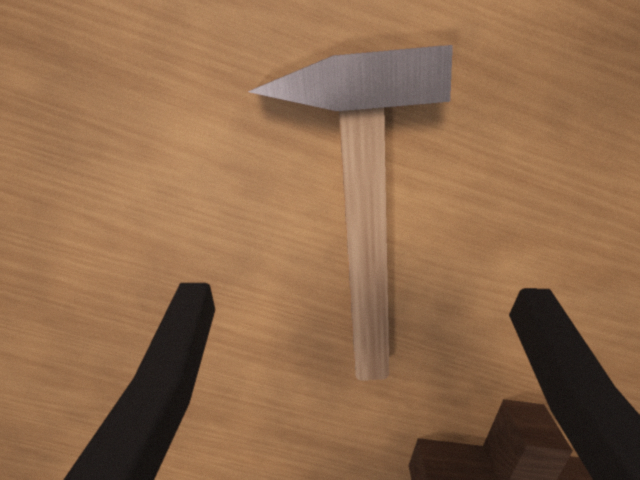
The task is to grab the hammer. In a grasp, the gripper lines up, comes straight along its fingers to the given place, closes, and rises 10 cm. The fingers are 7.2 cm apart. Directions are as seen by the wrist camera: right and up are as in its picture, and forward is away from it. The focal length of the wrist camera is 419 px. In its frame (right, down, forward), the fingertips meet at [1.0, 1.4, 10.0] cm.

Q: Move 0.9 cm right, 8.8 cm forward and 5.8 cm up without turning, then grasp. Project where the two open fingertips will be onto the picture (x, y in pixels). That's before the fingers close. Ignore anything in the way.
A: [283, 142] and [443, 144]

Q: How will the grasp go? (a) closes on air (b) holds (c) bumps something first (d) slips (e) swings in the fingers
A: b
